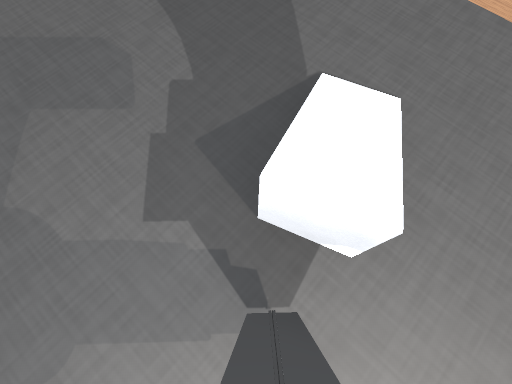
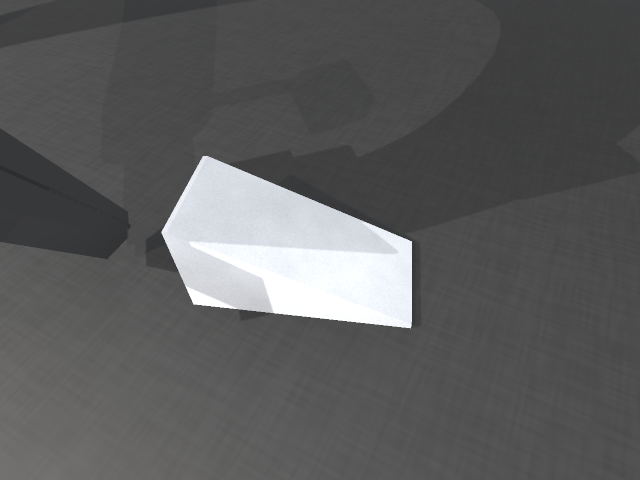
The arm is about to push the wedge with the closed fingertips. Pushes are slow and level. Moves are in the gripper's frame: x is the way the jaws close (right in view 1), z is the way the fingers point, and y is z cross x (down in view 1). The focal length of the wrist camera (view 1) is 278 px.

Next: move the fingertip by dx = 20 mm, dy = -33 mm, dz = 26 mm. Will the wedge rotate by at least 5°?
No

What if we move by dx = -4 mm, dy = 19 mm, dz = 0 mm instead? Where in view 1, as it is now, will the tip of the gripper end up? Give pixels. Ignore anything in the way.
[261, 369]

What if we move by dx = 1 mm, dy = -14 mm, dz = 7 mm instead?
[271, 281]

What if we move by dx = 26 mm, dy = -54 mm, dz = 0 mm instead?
[355, 181]
